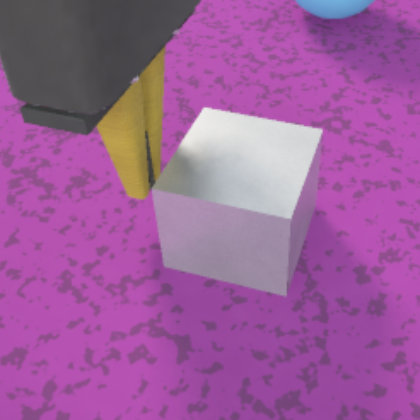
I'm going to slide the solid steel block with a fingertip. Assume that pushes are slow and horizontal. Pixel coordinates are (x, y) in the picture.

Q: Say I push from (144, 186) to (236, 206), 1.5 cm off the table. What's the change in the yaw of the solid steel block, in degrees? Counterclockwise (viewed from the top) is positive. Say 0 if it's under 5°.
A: 0
